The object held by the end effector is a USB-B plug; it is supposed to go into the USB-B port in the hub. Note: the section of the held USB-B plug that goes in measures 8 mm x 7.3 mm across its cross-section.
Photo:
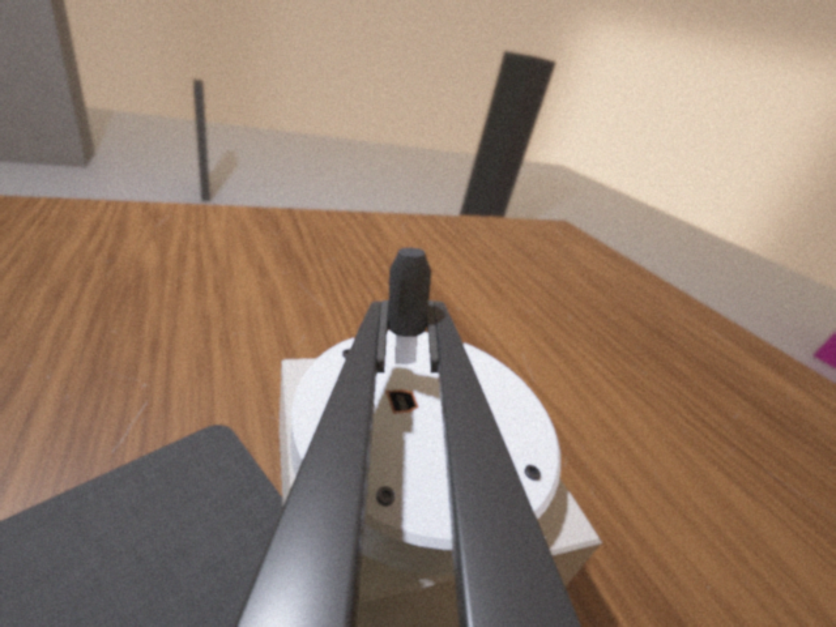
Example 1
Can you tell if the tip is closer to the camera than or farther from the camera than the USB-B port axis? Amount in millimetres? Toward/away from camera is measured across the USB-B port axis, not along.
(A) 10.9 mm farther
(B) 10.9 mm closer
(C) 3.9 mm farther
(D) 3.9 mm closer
A
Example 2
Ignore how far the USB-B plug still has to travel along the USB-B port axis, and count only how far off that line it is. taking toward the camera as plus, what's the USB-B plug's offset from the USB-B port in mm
-10.9 mm
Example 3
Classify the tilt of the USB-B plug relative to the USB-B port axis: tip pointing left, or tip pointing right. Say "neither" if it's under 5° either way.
Right
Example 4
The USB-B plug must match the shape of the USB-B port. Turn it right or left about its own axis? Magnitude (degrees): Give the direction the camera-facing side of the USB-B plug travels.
Right, 16°
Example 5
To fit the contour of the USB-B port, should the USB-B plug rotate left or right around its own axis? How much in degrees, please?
Right, 16°
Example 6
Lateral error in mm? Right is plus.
-2.8 mm
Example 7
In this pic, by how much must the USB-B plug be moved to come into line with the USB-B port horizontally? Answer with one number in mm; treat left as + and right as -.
-2.8 mm
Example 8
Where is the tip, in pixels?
(405, 357)
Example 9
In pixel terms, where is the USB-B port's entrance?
(402, 400)
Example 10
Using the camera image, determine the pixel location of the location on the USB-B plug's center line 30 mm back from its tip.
(410, 278)
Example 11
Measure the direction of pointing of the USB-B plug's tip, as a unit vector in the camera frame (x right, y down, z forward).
[-0.05, 0.85, 0.52]
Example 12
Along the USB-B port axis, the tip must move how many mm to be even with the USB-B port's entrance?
8.7 mm
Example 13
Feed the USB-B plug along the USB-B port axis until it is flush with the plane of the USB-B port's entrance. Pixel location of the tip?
(400, 376)
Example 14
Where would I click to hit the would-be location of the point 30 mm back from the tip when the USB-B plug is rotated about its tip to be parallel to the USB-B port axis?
(424, 281)
